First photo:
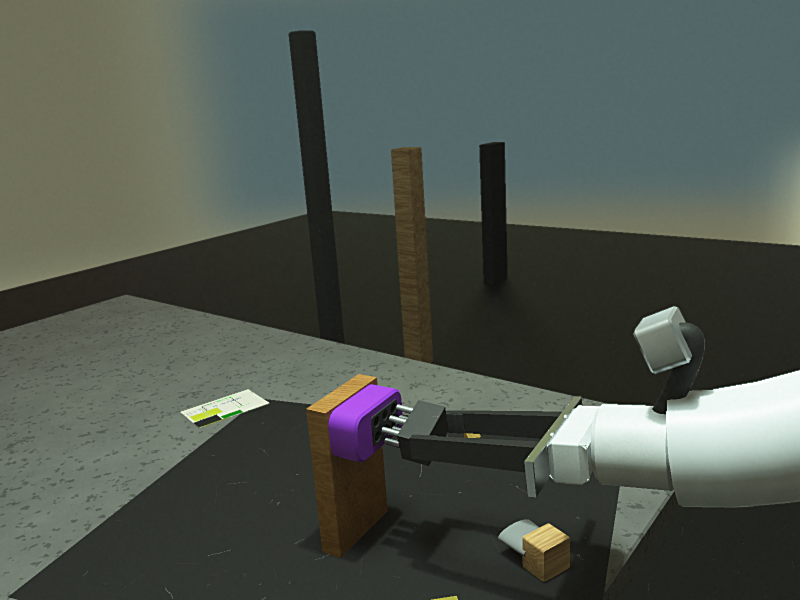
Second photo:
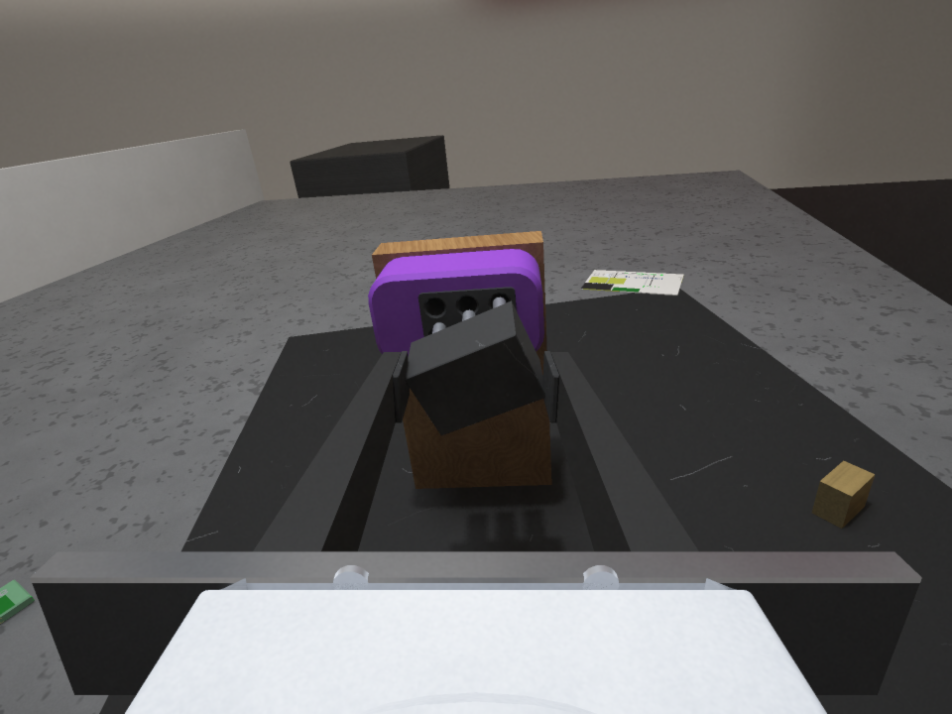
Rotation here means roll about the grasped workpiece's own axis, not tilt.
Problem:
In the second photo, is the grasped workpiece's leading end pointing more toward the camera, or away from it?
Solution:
Away
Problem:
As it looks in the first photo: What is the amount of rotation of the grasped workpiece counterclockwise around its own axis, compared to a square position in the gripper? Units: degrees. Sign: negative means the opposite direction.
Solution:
25
